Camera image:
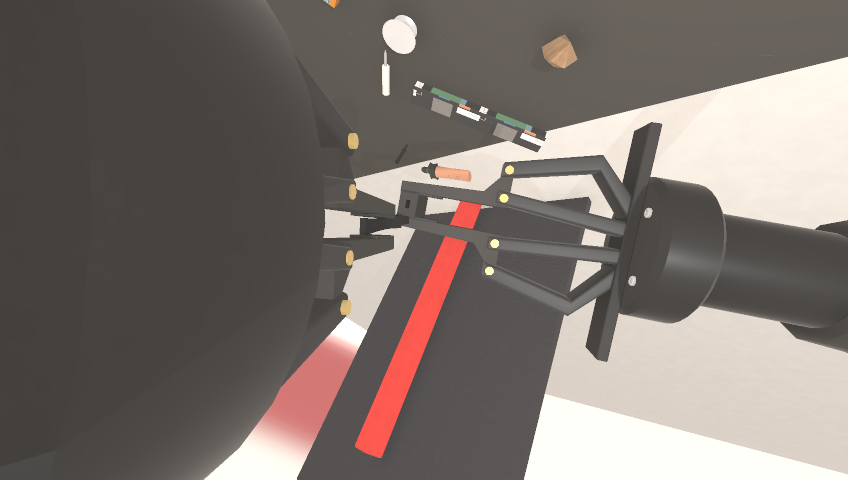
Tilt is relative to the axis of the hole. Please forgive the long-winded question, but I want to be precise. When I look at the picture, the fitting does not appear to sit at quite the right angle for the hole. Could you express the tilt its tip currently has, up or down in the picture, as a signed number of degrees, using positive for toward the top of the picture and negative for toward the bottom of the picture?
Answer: +4°
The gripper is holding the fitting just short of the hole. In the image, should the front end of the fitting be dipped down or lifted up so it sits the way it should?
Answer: down
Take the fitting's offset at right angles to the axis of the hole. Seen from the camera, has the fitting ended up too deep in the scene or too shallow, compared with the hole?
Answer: Too shallow
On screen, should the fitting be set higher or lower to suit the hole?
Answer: higher
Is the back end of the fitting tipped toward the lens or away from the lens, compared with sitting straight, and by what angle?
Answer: Away from the lens, 2°
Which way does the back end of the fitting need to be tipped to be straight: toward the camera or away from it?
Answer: The back end needs to be tipped toward the camera.
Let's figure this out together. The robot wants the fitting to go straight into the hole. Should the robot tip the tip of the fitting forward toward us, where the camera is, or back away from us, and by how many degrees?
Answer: Back away from us, 2 degrees.
